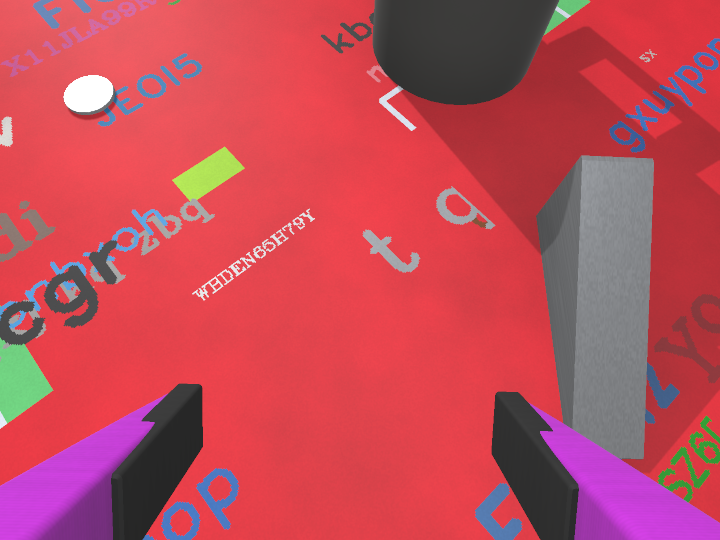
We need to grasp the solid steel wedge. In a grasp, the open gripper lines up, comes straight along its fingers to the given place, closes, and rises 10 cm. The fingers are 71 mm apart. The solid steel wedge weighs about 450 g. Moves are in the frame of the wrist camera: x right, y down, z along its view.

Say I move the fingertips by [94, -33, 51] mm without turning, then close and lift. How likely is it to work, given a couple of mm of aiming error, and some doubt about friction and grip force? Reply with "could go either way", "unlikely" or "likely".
likely

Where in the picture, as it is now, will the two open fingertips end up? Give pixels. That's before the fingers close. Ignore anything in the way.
[517, 277] and [716, 283]

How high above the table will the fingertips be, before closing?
25 mm

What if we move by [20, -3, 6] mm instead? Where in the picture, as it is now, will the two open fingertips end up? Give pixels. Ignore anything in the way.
[289, 398] and [562, 405]

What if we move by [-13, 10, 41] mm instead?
[205, 407] and [418, 412]
